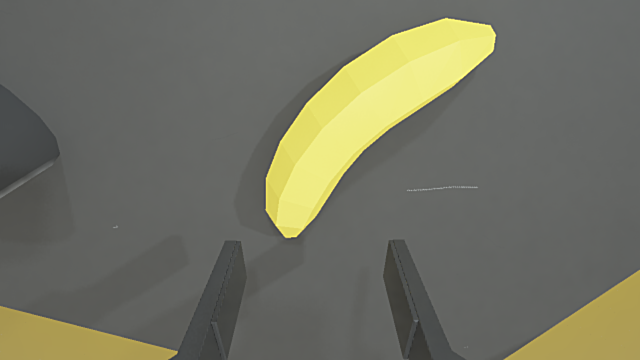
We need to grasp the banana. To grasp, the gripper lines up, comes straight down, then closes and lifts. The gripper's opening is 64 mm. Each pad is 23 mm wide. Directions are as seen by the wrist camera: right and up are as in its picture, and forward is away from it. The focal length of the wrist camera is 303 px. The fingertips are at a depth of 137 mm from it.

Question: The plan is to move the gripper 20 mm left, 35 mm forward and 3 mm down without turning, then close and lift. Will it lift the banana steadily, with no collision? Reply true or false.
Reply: false

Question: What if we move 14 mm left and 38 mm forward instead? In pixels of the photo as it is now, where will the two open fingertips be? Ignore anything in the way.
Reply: (237, 242) and (347, 241)

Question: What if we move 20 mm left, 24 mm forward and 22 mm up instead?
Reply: (217, 207) and (338, 206)

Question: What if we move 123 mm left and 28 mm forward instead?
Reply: (29, 246) and (148, 245)

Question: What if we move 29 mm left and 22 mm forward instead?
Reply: (198, 248) and (320, 247)

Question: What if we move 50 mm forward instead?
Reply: (264, 238) and (368, 237)
